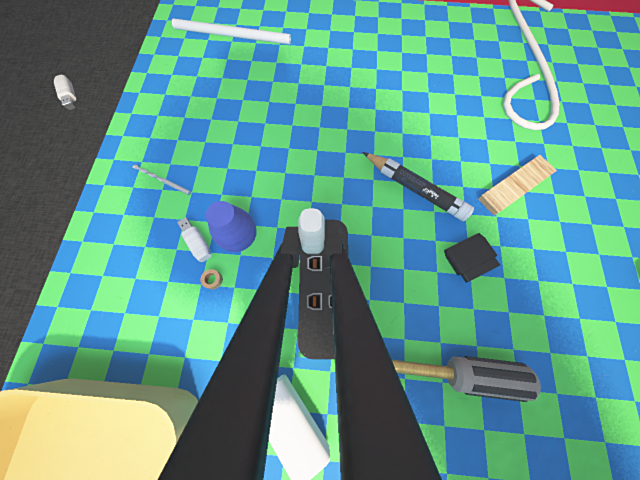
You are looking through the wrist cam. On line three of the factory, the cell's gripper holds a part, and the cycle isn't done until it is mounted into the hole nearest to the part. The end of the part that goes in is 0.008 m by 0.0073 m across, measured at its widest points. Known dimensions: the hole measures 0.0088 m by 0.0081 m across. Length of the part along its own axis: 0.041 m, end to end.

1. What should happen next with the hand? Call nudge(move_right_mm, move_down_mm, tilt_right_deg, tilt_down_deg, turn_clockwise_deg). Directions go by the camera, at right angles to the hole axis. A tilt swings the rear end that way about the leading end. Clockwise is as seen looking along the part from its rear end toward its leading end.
nudge(0.1, -0.2, 0, 0, 0)
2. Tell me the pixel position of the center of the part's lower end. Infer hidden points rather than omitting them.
[313, 248]
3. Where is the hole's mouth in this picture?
[314, 263]
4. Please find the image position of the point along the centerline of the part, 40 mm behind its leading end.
[311, 220]
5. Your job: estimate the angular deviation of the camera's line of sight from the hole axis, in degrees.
14 degrees
